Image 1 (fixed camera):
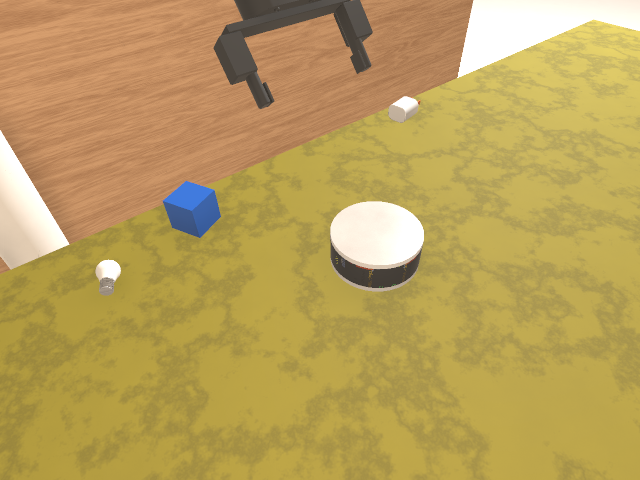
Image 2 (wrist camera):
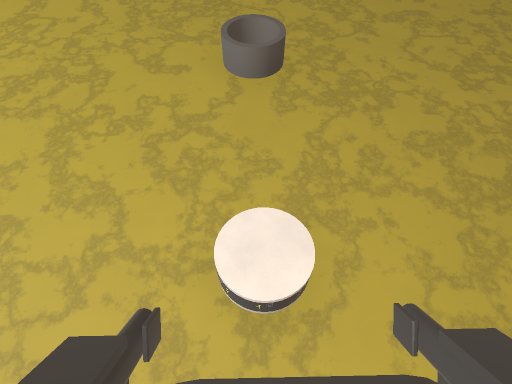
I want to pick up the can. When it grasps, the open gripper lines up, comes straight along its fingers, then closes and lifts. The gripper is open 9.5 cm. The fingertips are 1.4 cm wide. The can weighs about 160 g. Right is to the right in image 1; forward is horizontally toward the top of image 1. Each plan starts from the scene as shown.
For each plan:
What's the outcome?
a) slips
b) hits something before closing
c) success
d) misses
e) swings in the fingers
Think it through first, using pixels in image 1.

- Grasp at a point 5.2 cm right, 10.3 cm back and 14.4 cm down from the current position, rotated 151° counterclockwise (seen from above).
Open fingertips: (328, 295) and (430, 281)
Their height above the table: -0.1 cm
Way in: a finger hits the table at (328, 302).
Answer: b

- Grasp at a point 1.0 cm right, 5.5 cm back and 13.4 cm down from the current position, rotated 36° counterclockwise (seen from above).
Open fingertips: (319, 279) and (344, 213)
Their height above the table: 0.8 cm
Way in: clear.
The fingers overlap it by 1.0 cm from their tips.
They meet a corner or a slope.
That's too steep for friction to hold.
Answer: a

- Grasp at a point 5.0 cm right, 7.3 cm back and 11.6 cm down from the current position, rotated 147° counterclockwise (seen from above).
Open fingertips: (324, 247) and (428, 239)
Their height above the table: 2.6 cm
Way in: clear.
The fingers overlap it by 1.7 cm from their tips.
Width at the pads: 8.3 cm
Once gripped, the pads press on it about 5° from head-on.
Weight: about 160 g
Center of mass: (375, 244)
The pads can hold that.
Answer: c

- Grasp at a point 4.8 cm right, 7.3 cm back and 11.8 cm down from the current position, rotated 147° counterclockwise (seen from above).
Open fingertips: (322, 248) and (425, 241)
Their height above the table: 2.4 cm
Way in: clear.
The fingers overlap it by 2.0 cm from their tips.
Width at the pads: 8.3 cm
Once gripped, the pads press on it about 5° from head-on.
Weight: about 160 g
Center of mass: (375, 244)
The pads can hold that.
Answer: c

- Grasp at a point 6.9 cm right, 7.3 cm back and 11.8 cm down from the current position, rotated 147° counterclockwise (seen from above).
Open fingertips: (345, 248) and (448, 240)
Their height above the table: 2.4 cm
Way in: a finger hits the can at (347, 253).
Answer: b

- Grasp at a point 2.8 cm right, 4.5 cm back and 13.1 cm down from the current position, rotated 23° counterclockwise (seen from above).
Open fingertips: (326, 266) and (370, 207)
Their height above the table: 1.1 cm
Way in: clear.
The fingers overlap it by 2.6 cm from their tips.
They meet a corner or a slope.
That's too steep for friction to hold.
Answer: a
